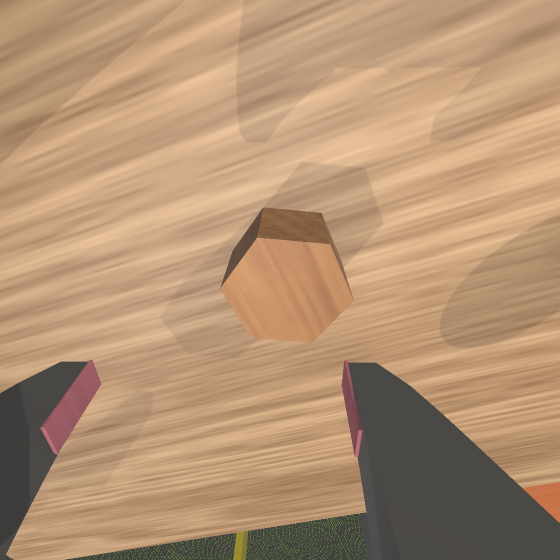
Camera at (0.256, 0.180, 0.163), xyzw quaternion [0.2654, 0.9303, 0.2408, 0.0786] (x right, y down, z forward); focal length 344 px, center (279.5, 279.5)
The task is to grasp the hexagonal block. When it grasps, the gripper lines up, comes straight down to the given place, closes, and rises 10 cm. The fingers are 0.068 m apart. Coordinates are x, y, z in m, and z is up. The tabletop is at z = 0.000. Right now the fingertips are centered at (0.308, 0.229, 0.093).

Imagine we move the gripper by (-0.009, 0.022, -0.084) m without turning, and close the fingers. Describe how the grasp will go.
It's held firmly, and lifts cleanly.

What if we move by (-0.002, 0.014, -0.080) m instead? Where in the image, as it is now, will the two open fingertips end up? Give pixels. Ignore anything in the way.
(200, 271) and (337, 271)
